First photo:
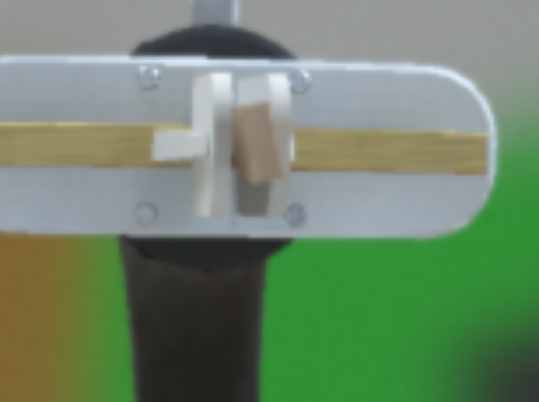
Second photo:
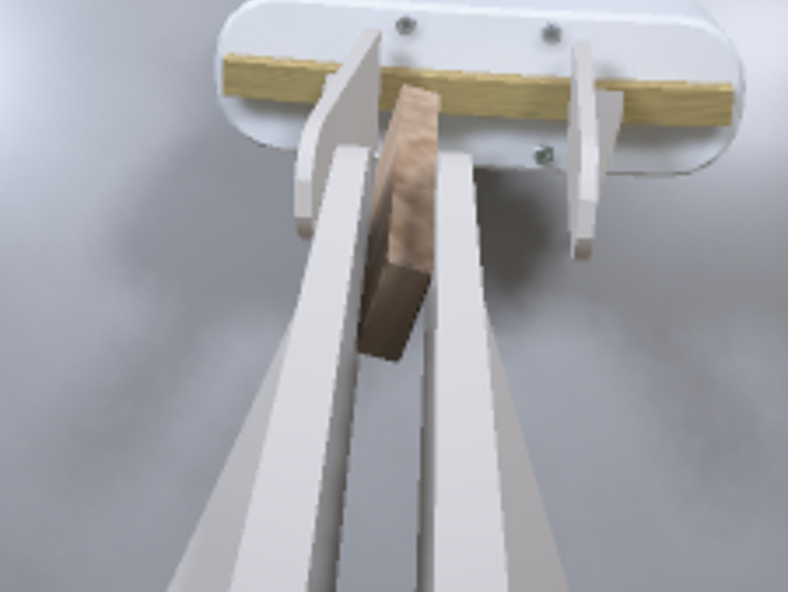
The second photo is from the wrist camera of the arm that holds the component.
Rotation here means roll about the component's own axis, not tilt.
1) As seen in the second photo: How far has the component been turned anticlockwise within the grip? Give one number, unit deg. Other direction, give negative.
-13

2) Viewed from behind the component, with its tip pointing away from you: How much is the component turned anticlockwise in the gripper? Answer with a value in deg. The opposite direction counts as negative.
-13

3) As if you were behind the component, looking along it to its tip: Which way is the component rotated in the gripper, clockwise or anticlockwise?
Clockwise
